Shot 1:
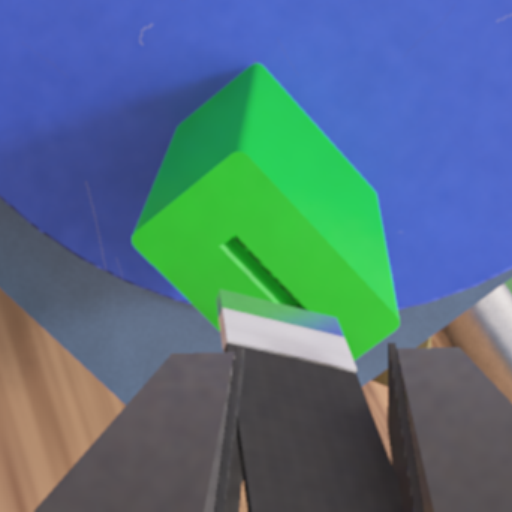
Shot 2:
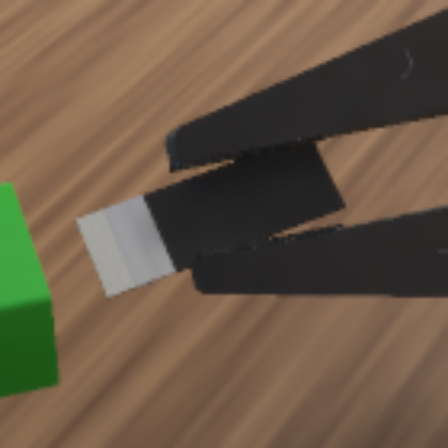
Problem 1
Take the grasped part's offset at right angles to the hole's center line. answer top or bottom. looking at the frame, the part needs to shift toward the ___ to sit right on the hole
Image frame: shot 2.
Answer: bottom
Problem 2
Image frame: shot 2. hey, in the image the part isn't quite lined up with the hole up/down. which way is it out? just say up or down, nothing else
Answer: up
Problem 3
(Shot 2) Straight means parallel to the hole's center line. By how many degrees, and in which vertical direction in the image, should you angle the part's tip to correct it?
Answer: 9° up
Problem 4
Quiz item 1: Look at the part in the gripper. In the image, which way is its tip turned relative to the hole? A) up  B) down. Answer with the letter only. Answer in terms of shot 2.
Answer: B
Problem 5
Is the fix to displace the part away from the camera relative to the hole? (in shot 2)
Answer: Yes
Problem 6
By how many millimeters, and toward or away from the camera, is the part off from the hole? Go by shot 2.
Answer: 1 mm toward the camera.
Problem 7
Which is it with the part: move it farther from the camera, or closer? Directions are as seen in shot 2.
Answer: Move it farther from the camera, 1 mm.
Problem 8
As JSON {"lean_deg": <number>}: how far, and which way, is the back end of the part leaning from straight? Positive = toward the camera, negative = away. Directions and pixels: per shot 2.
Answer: {"lean_deg": 2}
